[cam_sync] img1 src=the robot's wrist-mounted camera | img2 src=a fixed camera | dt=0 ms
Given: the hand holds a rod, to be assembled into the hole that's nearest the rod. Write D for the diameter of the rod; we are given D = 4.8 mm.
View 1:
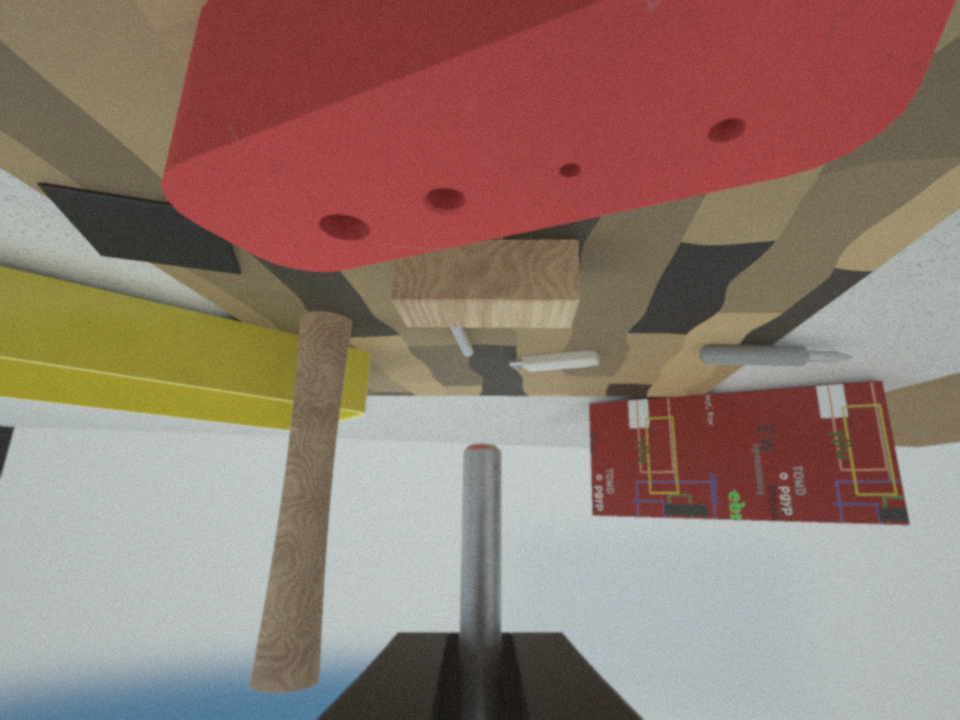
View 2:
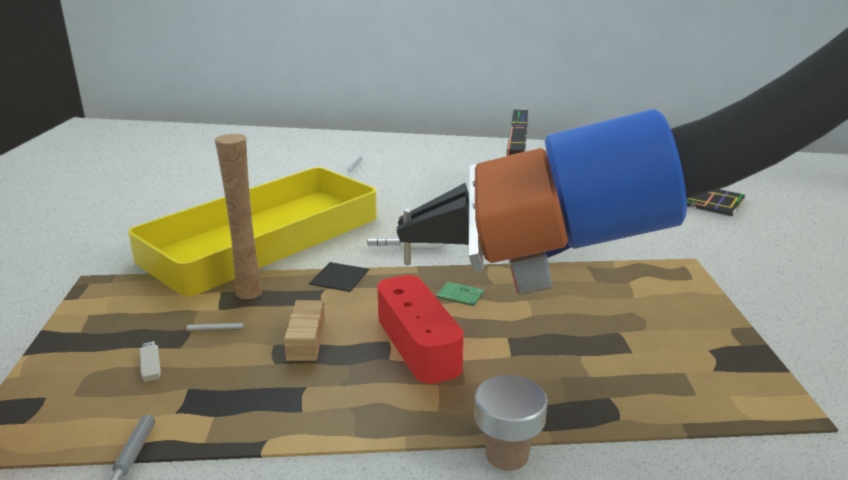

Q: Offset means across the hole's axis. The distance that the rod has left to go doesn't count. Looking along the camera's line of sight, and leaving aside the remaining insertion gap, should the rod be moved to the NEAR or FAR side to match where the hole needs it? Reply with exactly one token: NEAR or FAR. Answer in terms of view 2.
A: FAR
